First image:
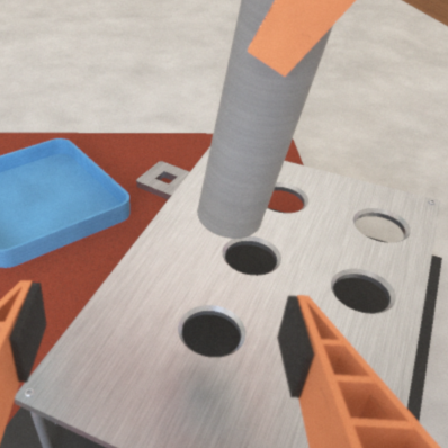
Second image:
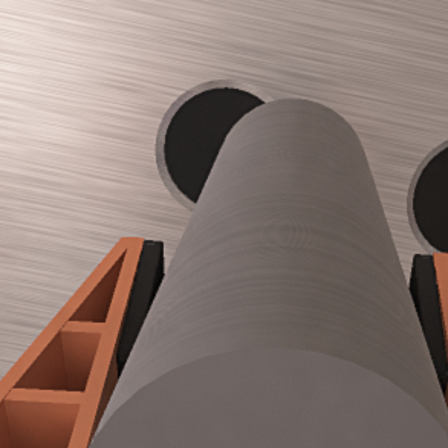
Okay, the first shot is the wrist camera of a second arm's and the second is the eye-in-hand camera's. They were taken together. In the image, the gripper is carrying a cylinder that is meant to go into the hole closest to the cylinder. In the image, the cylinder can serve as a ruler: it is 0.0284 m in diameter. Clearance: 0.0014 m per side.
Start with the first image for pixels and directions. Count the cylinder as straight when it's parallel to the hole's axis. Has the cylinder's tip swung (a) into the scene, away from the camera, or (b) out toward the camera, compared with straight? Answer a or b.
a
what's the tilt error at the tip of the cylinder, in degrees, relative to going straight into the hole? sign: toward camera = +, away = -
-4.6°
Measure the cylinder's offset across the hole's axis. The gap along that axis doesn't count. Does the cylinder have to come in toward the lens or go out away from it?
in
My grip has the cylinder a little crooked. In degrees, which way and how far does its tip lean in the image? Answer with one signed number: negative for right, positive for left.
4.9°
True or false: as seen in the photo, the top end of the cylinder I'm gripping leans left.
False
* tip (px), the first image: x=229, y=215
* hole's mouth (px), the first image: x=211, y=330
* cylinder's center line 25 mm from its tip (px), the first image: x=243, y=167
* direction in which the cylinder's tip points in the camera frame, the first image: [-0.07, 0.57, 0.82]
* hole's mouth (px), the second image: x=225, y=151
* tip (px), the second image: x=291, y=174
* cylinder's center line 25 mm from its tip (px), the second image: x=290, y=205
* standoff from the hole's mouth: 63.8 mm
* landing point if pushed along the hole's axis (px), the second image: x=275, y=145
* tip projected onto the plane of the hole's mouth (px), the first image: x=213, y=312
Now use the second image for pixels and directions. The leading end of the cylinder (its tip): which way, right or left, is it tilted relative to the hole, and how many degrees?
Right, 4.4°
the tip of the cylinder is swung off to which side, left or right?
right
